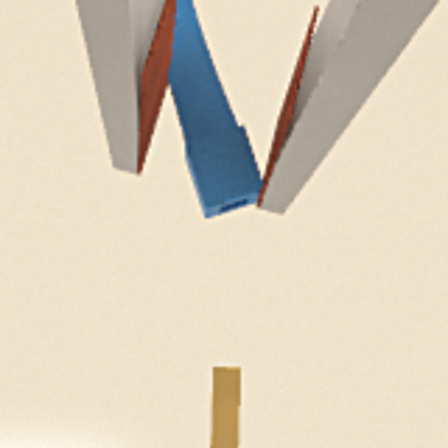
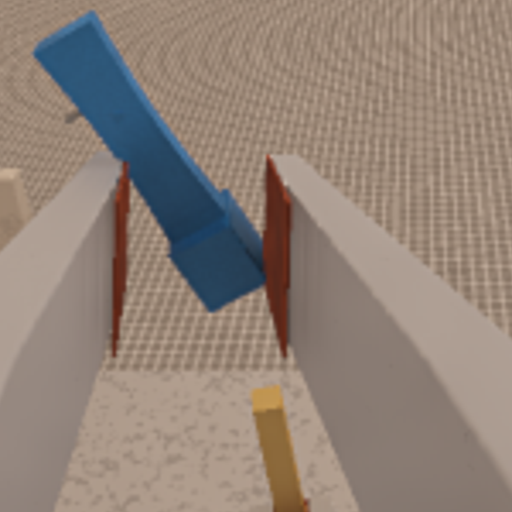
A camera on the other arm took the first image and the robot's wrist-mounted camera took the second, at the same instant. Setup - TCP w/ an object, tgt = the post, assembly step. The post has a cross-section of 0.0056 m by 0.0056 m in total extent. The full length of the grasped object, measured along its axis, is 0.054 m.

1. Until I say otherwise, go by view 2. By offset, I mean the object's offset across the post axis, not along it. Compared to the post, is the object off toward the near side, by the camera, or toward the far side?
Toward the near side, 5.6 mm.
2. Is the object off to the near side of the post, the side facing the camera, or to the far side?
near
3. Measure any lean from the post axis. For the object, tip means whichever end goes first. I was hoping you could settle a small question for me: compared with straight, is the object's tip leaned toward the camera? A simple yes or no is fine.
Yes
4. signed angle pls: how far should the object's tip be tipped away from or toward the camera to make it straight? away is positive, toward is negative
+3°
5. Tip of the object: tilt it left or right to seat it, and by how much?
Left by 20°
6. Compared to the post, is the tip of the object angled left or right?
Right.
